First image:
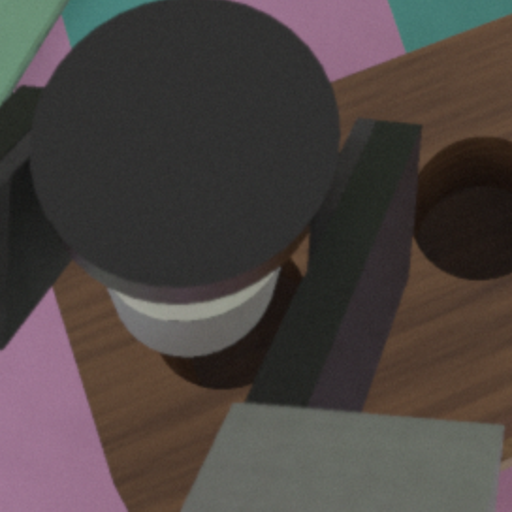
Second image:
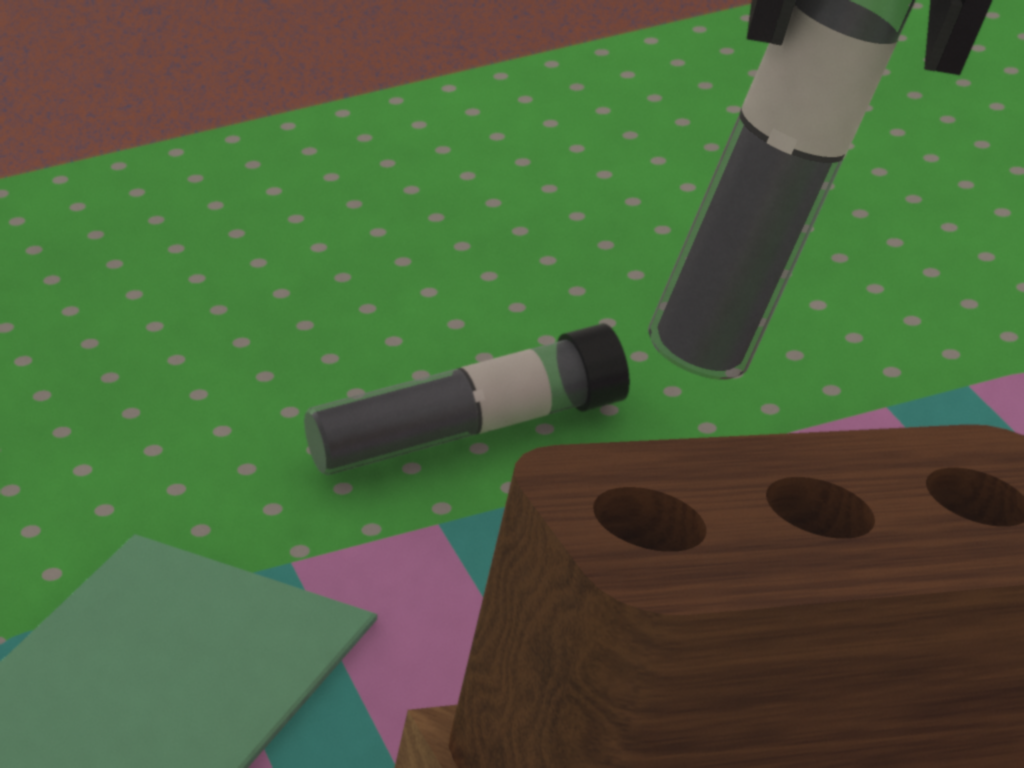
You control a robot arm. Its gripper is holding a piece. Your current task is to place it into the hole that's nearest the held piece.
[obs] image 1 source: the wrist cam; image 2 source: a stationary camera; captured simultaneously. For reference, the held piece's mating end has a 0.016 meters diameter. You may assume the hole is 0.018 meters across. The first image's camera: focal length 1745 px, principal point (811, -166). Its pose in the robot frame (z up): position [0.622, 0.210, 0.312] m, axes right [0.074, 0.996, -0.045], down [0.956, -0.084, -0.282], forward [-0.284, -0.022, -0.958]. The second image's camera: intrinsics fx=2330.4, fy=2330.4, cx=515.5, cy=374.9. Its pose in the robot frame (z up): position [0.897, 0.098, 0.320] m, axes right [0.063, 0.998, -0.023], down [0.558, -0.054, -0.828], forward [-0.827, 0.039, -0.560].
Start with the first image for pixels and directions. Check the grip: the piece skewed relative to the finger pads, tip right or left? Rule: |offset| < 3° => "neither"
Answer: left

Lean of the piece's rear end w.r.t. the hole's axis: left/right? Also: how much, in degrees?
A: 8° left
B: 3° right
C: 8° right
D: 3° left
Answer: C

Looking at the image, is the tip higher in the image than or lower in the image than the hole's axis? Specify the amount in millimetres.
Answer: lower, 0.2 mm

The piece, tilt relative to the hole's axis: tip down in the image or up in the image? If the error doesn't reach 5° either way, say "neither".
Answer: neither
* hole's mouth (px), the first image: (230, 311)
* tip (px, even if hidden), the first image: (195, 277)
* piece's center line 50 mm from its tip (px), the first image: (191, 199)
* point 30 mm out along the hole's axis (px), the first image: (195, 274)
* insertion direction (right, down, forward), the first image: [-0.18, 0.37, 0.91]
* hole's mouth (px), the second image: (649, 518)
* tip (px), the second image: (696, 352)
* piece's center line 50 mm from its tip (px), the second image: (827, 53)
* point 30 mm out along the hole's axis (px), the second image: (696, 350)
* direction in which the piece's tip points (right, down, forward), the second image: [-0.33, 0.82, 0.46]
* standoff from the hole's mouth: 29.8 mm
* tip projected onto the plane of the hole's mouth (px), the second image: (649, 519)
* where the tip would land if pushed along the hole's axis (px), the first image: (230, 312)
